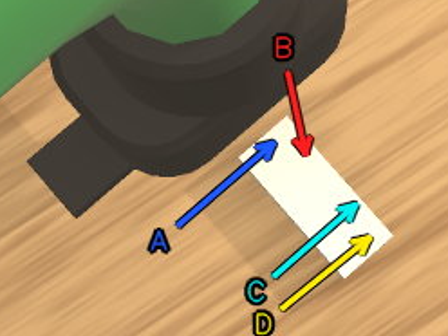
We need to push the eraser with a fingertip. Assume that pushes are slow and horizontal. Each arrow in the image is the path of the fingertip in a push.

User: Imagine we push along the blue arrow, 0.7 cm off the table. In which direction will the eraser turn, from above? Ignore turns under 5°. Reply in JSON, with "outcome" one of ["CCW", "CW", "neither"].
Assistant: {"outcome": "CW"}
